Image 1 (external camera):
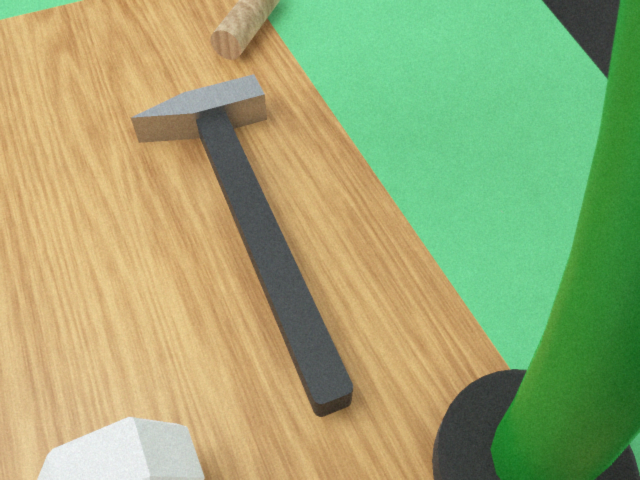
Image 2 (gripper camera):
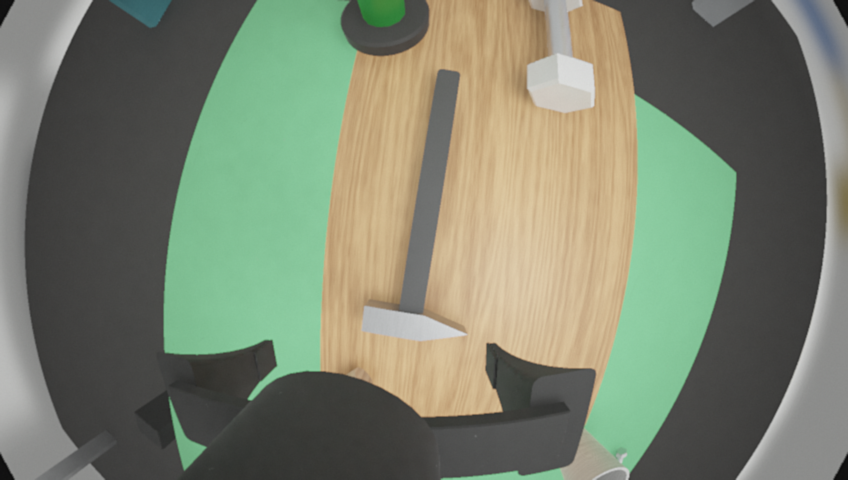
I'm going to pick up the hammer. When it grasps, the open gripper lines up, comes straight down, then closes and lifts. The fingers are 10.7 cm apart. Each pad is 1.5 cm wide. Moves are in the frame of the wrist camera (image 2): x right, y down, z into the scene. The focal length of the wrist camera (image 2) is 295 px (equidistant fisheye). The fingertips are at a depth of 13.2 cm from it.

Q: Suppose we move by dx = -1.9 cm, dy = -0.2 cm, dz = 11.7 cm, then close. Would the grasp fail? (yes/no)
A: no
